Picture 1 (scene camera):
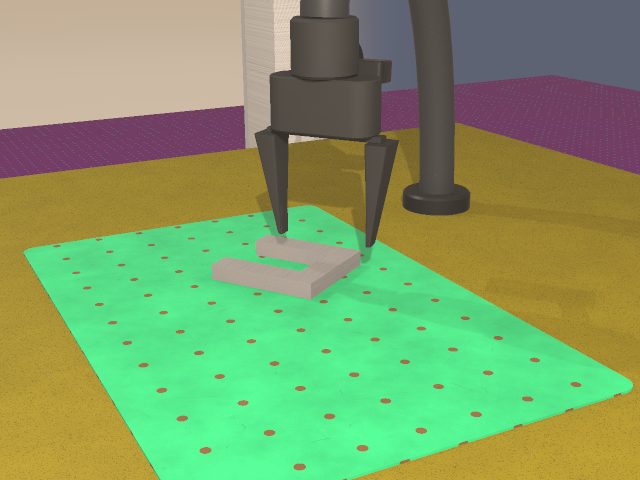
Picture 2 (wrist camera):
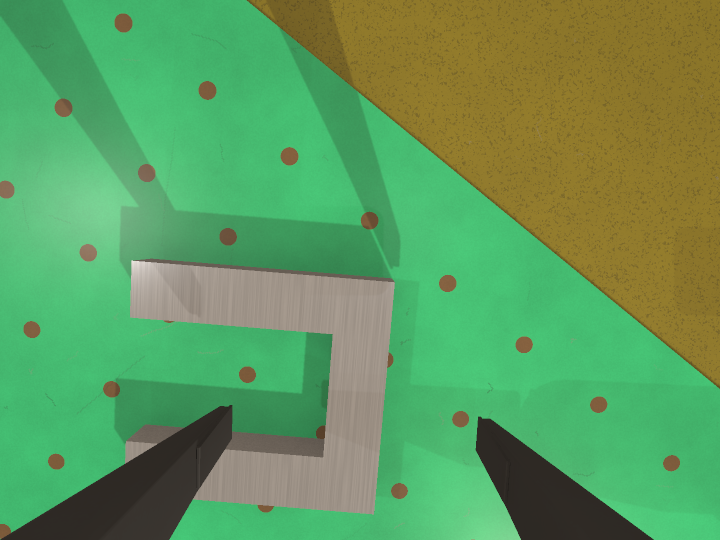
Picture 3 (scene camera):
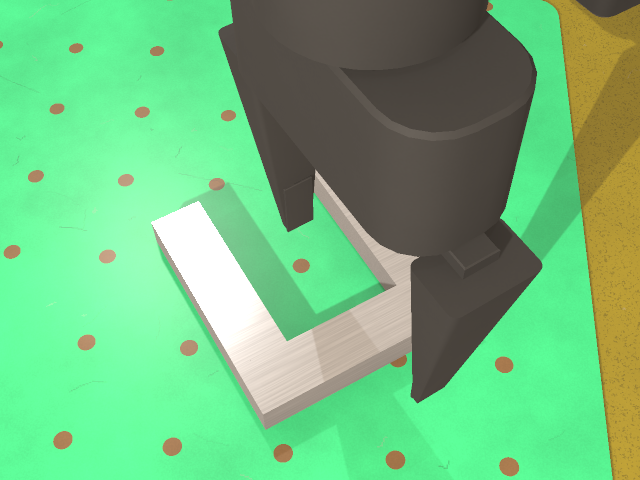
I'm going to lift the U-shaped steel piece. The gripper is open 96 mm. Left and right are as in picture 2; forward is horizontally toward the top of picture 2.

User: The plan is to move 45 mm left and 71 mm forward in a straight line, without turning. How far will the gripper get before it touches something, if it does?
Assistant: All the way
